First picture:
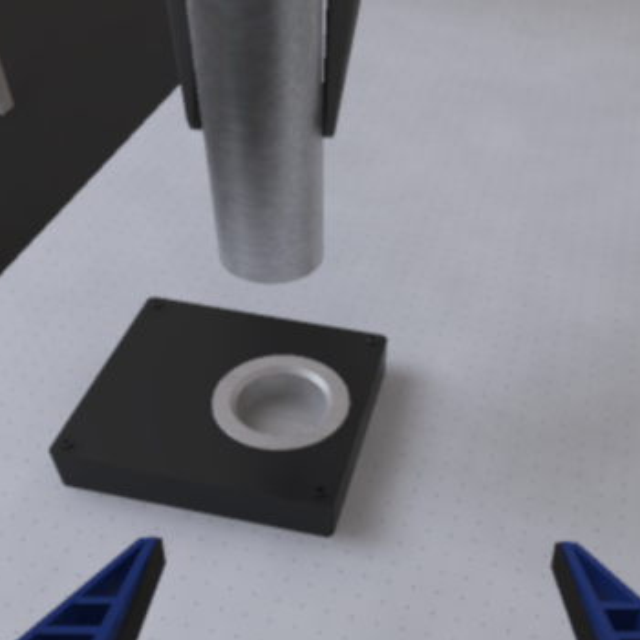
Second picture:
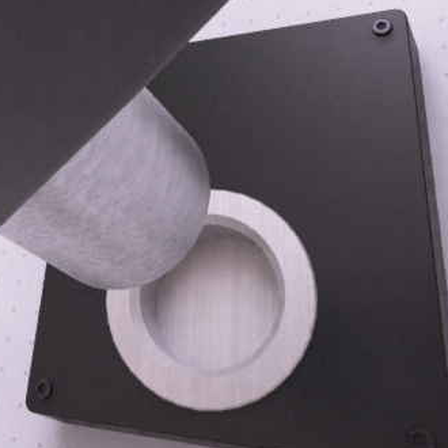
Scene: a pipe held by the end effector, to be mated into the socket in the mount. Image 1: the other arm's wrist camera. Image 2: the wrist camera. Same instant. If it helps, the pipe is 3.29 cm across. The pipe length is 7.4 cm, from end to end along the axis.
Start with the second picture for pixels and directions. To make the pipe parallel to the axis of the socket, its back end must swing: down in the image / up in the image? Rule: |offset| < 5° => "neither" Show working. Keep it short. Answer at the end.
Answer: Tip at (121, 196)
10 mm back along its center line: (94, 175)
If it were straight, that would be at (94, 175)
The difference has a component of 0.4 px down in the image
At about 5.33 px/mm, that's 0.4 / 5.33 = 0.1 mm
Its back end leans asin(0.1 / 10) = 1° that way, so its tip points up in the image
=> neither
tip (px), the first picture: (271, 252)
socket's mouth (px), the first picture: (281, 399)
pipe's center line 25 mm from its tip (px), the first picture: (266, 173)
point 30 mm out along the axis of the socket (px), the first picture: (276, 331)
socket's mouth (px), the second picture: (202, 291)
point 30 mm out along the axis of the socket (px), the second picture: (148, 250)
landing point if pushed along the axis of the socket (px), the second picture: (227, 285)
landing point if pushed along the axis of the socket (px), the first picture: (281, 387)
